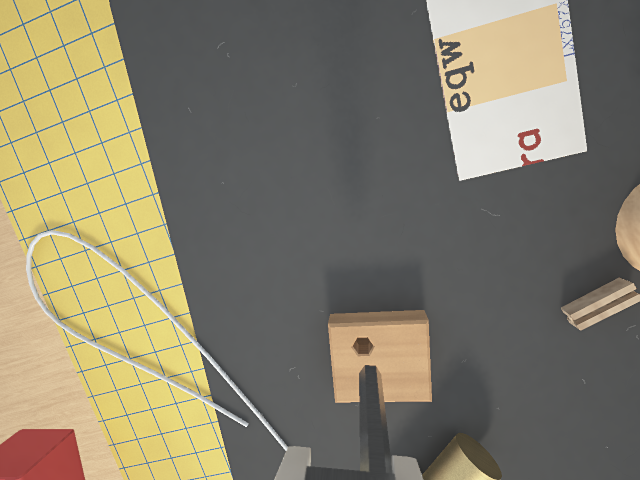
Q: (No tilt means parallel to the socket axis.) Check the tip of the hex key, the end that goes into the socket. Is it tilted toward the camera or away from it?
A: Toward the camera

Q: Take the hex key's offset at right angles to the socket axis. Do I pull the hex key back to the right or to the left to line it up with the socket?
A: left

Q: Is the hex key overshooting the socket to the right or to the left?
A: right

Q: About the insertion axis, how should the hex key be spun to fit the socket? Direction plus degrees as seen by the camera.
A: CCW 6°
